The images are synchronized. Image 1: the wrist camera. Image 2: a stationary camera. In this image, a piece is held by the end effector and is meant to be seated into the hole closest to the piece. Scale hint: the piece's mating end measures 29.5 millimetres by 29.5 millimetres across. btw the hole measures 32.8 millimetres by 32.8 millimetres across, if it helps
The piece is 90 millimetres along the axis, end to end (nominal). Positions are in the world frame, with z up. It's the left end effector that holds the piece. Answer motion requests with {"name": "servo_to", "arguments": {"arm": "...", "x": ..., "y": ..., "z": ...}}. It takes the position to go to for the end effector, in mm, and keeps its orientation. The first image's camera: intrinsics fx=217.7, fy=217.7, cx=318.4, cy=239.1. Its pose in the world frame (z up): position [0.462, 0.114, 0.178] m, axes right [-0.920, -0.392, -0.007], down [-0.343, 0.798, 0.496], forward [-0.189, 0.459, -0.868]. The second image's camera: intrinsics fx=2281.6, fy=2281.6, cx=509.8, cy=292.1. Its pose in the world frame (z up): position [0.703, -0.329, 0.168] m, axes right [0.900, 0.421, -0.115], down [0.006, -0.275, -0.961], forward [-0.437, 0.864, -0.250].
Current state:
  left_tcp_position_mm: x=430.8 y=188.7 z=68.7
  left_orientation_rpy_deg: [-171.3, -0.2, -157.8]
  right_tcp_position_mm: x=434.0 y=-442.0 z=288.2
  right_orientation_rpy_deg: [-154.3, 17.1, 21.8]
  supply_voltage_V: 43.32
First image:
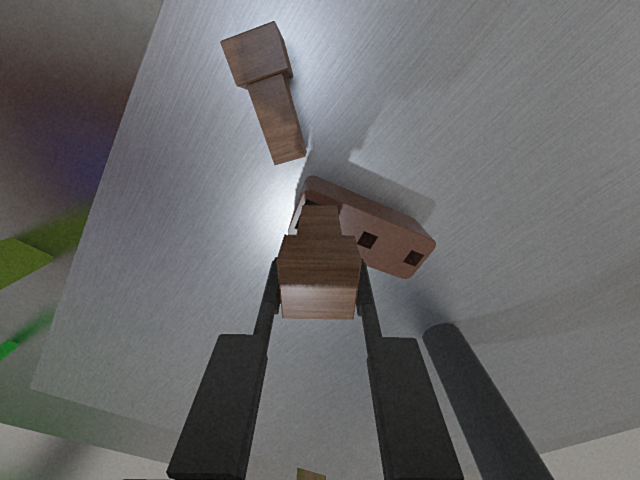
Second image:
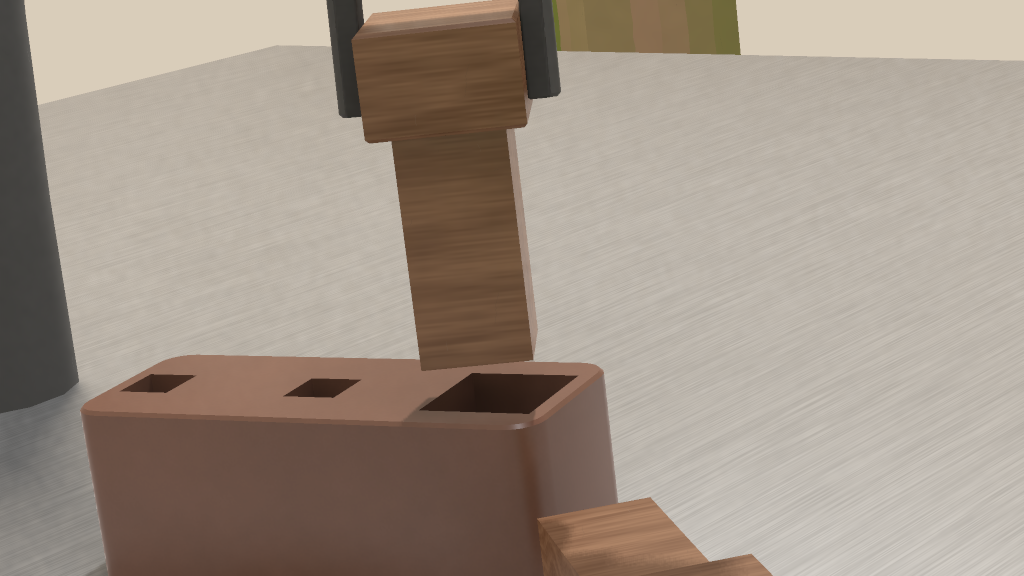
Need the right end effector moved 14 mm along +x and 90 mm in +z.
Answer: {"name": "servo_to", "arguments": {"arm": "right", "x": 448.0, "y": -442.0, "z": 378.2}}
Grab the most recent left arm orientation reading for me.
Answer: [-171.3, -0.2, -157.8]
